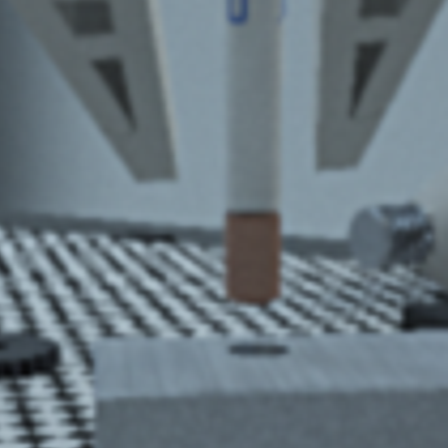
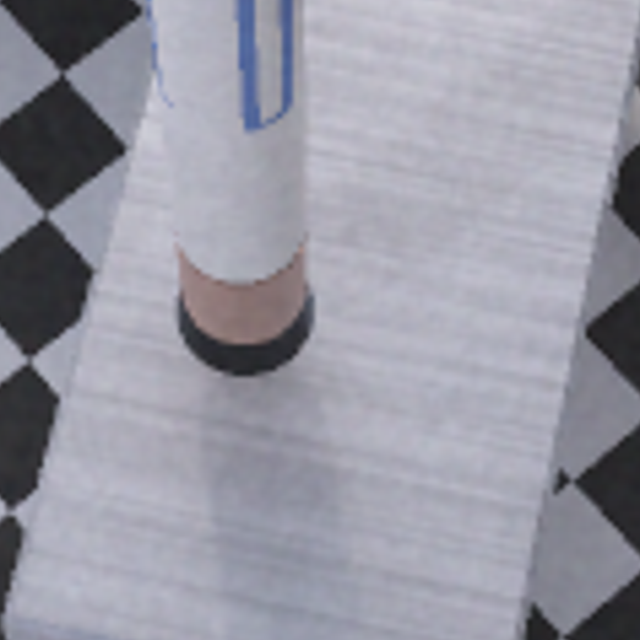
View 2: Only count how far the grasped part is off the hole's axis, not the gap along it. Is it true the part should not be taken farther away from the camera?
No
